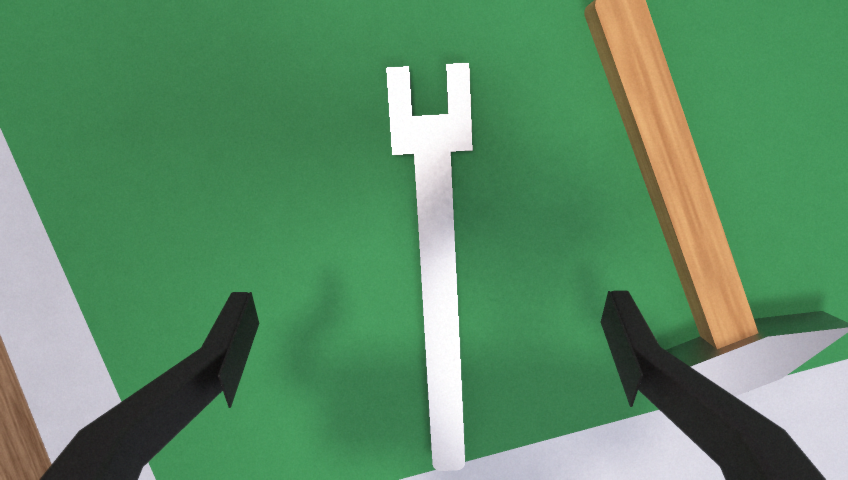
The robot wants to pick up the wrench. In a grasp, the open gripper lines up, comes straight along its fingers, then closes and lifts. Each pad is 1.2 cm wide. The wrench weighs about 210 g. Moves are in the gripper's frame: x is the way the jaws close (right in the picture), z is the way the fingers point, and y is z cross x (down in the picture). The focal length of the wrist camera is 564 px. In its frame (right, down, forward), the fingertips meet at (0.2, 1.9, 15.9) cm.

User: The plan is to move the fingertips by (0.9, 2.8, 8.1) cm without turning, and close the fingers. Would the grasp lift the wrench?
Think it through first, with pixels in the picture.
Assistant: Open fingertips: (336, 224) and (566, 223)
Their height above the table: 0.4 cm
Way in: clear.
The fingers overlap it by 0.8 cm from their tips.
Width at the pads: 1.4 cm
Once gripped, the pads press on it head-on.
Weight: about 210 g
Center of mass: (438, 261)
The pads can hold that.
Answer: Yes
